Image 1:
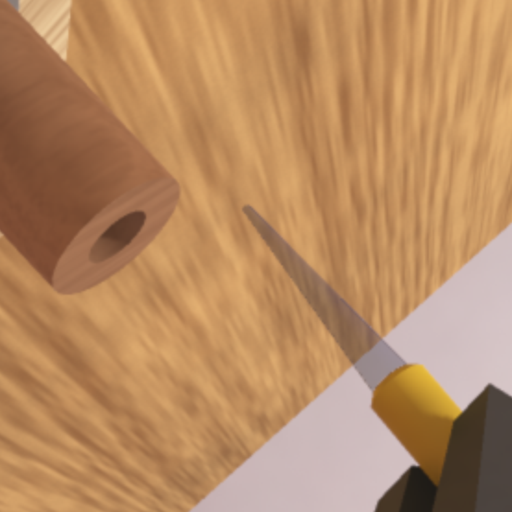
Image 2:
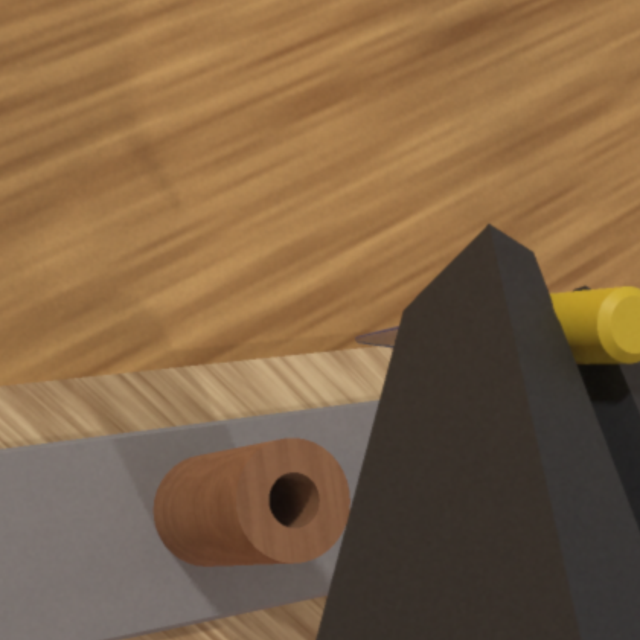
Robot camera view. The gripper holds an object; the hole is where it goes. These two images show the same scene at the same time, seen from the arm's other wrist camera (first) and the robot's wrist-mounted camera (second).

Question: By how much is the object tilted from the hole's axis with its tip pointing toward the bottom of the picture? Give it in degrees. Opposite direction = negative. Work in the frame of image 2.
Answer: -5.9
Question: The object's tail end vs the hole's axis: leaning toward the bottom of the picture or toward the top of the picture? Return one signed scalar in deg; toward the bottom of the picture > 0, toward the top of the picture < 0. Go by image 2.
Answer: 5.9
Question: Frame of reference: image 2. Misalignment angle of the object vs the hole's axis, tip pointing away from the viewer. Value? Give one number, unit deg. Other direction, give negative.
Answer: 6.1
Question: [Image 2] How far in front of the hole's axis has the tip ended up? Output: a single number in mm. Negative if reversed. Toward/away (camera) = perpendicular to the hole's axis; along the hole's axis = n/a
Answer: -15.3
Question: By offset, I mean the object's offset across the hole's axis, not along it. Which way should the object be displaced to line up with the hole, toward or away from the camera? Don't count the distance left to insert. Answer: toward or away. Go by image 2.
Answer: toward
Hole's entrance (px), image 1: [117, 237]
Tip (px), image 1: [245, 207]
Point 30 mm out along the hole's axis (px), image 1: [307, 439]
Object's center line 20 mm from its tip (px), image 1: [346, 326]
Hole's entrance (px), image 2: [294, 500]
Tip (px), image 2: [358, 339]
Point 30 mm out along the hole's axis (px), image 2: [400, 487]
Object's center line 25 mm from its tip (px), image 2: [434, 335]
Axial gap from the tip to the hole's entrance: 0.2 mm
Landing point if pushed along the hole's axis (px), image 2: [358, 339]
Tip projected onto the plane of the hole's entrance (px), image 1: [244, 206]
